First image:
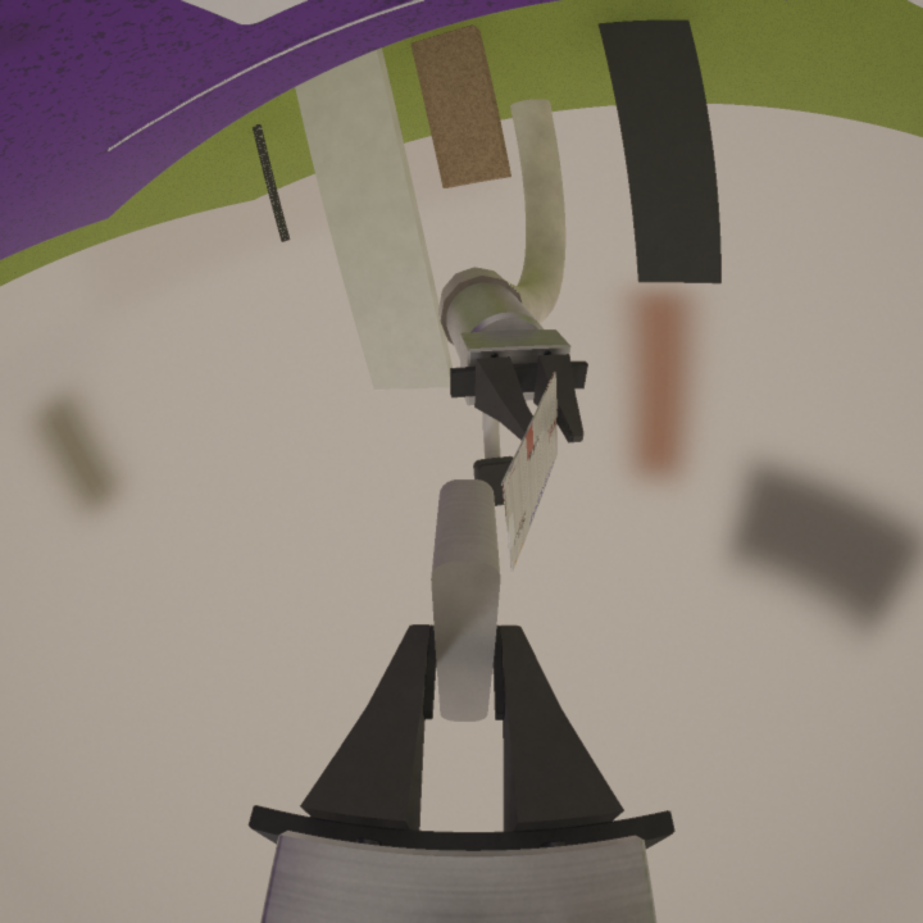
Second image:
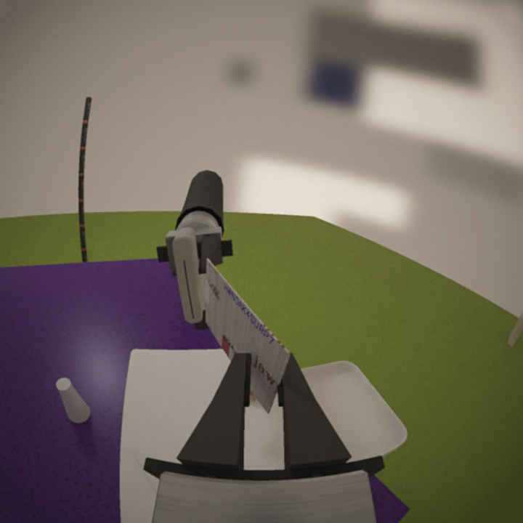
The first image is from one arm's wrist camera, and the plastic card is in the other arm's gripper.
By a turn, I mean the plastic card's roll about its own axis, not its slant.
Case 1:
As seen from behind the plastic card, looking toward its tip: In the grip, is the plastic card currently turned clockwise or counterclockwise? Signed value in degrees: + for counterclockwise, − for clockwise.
-10
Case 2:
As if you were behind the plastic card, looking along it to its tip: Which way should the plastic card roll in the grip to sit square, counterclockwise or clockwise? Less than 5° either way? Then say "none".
counterclockwise
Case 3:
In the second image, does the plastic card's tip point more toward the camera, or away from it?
away
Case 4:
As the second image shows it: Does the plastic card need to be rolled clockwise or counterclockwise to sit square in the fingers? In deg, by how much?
10° counterclockwise
